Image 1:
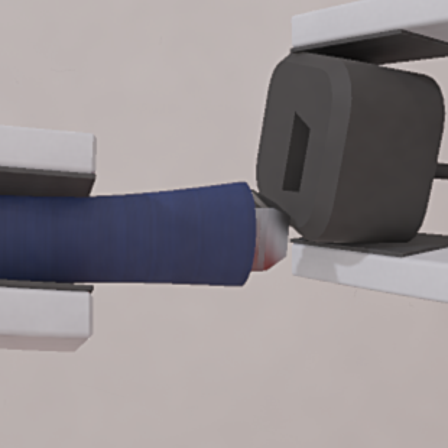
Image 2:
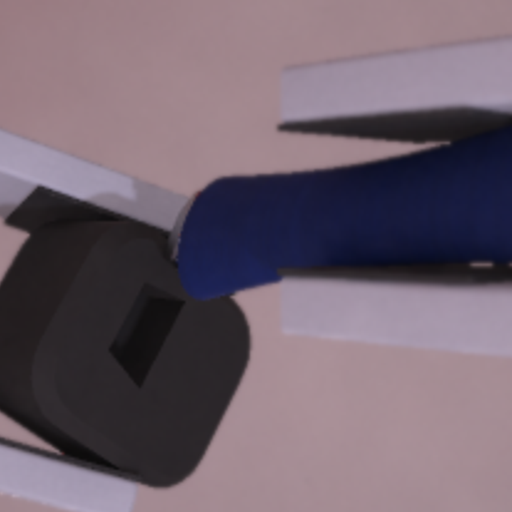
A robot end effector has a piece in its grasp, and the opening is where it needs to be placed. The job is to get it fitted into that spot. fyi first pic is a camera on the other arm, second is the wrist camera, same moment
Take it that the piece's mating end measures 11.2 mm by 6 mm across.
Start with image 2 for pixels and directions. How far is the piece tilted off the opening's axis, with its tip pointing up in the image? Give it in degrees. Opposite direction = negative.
-6.2

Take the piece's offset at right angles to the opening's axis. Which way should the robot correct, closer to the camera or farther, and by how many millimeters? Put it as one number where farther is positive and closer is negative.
-3 mm

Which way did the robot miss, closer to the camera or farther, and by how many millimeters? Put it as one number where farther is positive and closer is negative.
+3 mm

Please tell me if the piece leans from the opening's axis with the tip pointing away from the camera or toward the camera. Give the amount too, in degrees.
away, 6.1 degrees

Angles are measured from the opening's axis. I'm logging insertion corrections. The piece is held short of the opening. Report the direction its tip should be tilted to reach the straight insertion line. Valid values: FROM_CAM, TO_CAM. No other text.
TO_CAM

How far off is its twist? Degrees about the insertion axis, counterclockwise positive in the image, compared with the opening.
+4.6

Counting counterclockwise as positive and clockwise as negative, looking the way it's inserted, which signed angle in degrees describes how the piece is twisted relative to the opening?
4.6°
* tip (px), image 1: (281, 232)
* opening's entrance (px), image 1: (296, 156)
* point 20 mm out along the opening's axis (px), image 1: (151, 141)
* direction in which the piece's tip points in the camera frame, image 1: [0.89, 0.01, 0.45]
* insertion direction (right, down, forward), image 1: [0.94, 0.09, 0.33]
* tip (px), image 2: (183, 242)
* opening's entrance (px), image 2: (145, 330)
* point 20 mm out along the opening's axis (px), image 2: (274, 349)
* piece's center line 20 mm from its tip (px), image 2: (301, 224)
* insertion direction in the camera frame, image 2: [-0.68, -0.03, 0.74]
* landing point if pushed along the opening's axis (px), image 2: (178, 241)
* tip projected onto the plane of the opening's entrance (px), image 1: (287, 233)

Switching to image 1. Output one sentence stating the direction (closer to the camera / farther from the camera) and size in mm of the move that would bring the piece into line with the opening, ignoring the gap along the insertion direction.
Move it 1 mm closer to the camera.

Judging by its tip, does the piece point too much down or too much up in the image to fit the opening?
up

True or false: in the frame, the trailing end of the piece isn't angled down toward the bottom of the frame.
False
